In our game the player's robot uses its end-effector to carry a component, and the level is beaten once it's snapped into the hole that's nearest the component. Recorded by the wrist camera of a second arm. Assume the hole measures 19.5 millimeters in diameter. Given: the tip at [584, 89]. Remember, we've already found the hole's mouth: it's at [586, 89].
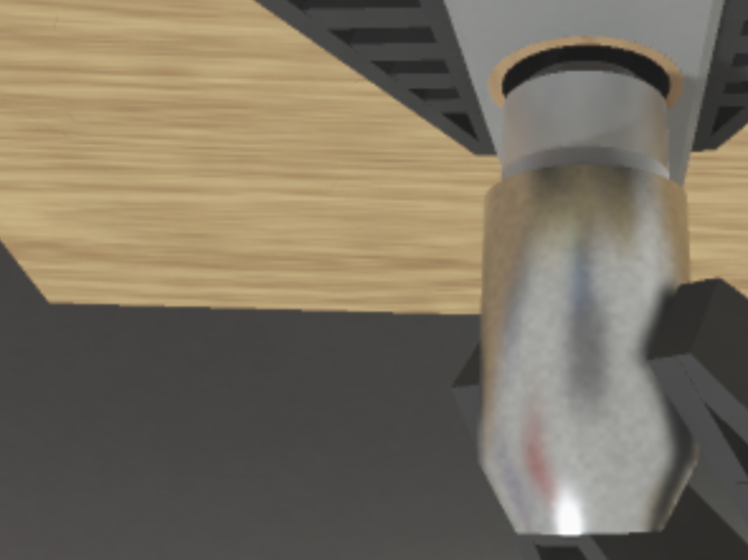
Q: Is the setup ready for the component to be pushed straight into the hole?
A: Yes. It's lined up and straight, so push it straight in.

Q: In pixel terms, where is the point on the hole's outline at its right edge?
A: [670, 88]

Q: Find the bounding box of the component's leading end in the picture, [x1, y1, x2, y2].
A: [527, 60, 640, 115]

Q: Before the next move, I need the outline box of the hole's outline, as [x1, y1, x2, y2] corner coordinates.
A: [501, 44, 670, 126]

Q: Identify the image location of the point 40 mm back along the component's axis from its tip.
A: [588, 443]

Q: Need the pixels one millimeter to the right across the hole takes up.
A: 8.7

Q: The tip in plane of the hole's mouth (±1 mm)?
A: yes

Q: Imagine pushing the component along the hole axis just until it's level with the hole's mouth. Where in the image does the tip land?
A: [584, 88]

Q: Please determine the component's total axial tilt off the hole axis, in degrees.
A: 0 degrees
